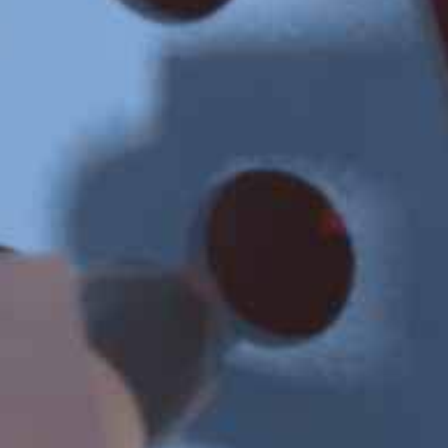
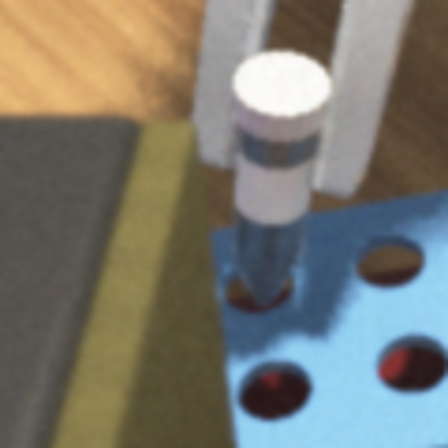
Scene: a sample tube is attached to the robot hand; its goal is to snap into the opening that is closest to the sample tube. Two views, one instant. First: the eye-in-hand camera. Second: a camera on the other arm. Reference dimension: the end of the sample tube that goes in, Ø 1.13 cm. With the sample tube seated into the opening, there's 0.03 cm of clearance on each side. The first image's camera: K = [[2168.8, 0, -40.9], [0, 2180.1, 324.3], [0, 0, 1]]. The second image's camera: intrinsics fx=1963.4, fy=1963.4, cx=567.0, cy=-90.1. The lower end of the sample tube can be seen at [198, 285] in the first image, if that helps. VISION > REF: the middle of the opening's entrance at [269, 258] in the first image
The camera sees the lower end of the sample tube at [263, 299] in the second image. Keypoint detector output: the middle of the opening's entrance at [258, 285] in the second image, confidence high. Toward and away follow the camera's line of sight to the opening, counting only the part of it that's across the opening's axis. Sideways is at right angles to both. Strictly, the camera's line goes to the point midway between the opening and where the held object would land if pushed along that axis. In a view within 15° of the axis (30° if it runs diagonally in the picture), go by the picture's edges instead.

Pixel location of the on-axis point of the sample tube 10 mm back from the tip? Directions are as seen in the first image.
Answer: [138, 343]
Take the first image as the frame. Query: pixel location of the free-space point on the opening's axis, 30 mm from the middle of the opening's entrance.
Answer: [38, 373]
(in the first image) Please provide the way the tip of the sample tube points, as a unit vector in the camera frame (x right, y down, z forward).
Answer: [0.46, -0.37, 0.81]
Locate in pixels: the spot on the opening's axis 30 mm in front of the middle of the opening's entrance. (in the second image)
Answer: [239, 154]
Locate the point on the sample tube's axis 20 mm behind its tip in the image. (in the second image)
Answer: [271, 209]
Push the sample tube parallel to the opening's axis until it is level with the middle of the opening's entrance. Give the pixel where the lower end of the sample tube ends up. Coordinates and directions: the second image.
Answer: [264, 305]
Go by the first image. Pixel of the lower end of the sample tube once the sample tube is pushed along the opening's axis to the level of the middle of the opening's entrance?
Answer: [209, 280]
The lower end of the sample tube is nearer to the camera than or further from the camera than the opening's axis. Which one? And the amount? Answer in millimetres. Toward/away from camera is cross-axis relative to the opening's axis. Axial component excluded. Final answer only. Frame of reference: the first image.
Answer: 5 mm further
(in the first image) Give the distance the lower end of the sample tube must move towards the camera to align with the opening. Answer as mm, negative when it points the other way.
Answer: 5
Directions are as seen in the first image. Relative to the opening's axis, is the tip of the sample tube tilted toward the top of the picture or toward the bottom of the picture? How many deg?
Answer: 9 degrees up
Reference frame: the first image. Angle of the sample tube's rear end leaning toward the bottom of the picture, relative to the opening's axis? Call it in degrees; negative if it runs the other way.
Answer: 9
